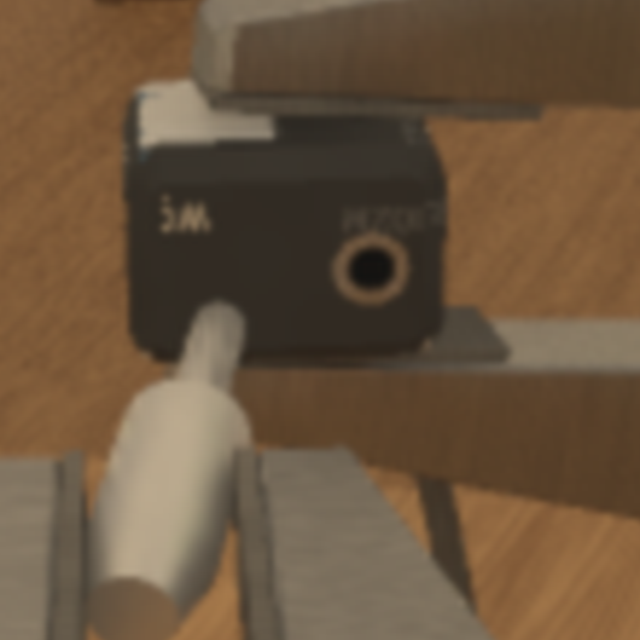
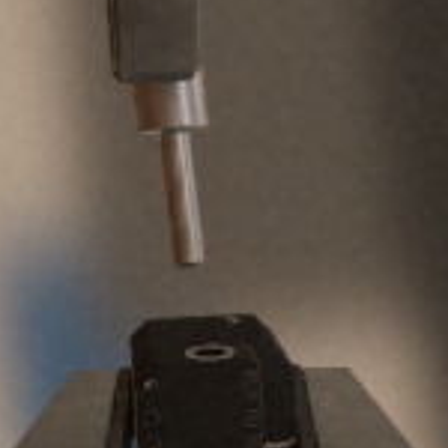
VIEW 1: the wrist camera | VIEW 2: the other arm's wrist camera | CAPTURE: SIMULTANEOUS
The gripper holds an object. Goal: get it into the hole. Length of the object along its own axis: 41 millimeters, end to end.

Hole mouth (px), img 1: (371, 268)
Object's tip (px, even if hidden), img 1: (220, 322)
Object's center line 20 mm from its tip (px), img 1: (182, 449)
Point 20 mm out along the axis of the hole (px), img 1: (398, 367)
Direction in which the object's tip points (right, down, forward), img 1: [0.16, -0.37, 0.92]
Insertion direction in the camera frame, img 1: [-0.02, -0.30, 0.95]
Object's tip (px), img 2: (190, 266)
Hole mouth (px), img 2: (209, 352)
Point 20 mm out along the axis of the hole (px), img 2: (204, 189)
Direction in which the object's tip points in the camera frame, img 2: [0.12, 0.99, -0.01]
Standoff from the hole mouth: 8.1 mm
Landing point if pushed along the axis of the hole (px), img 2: (192, 326)
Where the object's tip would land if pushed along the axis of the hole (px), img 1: (216, 284)
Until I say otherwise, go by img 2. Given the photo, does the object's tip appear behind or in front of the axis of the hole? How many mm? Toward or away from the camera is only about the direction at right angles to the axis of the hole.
12.6 mm behind
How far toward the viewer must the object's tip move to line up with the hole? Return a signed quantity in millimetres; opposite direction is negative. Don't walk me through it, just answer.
+12.6
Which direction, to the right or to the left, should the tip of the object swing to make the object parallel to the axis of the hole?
Left
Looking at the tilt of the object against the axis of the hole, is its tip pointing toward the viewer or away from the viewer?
Toward
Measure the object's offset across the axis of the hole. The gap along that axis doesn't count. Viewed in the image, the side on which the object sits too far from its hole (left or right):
Left
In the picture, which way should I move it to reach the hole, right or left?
right
